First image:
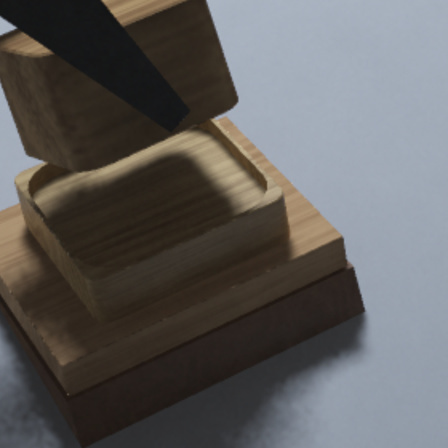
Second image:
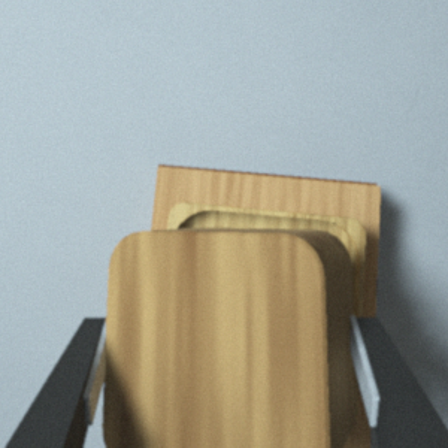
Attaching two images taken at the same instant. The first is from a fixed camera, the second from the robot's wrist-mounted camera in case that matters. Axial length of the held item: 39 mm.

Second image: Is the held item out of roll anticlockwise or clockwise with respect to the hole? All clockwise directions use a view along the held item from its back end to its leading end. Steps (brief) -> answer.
Across its leading end, its midline runs from [256, 230] to [258, 430]
Matched to the hole, that would run from [264, 231] to [249, 429]
So it's rolled about 5° anticlockwise
Final answer: Anticlockwise
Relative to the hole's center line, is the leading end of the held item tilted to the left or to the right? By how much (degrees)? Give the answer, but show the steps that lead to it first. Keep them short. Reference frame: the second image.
Leading end at [257, 327]
30 mm back along its center line: [220, 348]
If it were straight, that would be at [262, 354]
The difference has a component of 42.1 px to the left
At about 3.94 px/mm, that's 42.1 / 3.94 = 10.7 mm
Its back end leans asin(10.7 / 30) = 21° that way, so its leading end points to the right
Final answer: Right, 21°
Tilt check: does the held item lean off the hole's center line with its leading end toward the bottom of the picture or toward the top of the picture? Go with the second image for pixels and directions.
Down
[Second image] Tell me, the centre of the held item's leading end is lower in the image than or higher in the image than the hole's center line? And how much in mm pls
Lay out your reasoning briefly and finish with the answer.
Leading end at [257, 327], hole at [260, 313]
Gap along the axis ≈ 21.6 mm
Pushed straight in, it lands at [254, 313]
Its miss has a component of 0.7 px toward the top of the picture
Scale that way ≈ 3.1 px/mm
Offset = 0.7 / 3.1 = 0.2 mm
Final answer: Higher, 0.2 mm
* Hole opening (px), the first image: [146, 185]
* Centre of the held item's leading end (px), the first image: [132, 128]
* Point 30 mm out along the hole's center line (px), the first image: [130, 110]
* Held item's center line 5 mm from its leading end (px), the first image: [127, 114]
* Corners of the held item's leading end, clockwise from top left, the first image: [20, 153], [172, 87], [247, 103], [86, 175]
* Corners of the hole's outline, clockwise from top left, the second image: [174, 206], [362, 223], [353, 428], [153, 408]
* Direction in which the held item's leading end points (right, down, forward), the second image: [0.37, 0.19, 0.91]
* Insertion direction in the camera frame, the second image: [0.01, 0.18, 0.98]
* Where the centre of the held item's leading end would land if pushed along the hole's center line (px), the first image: [144, 182]
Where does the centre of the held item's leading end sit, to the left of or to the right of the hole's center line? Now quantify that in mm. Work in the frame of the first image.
Left, 0.6 mm
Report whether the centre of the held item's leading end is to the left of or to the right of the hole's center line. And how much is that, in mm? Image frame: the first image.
Left, 0.6 mm
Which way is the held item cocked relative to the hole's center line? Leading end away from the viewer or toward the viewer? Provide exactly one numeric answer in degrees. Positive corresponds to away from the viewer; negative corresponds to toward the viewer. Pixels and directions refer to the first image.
-20
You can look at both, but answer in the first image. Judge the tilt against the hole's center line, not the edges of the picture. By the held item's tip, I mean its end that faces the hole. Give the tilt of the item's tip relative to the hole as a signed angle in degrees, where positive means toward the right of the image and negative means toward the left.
+6°
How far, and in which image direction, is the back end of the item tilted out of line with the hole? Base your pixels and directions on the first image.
6° to the left
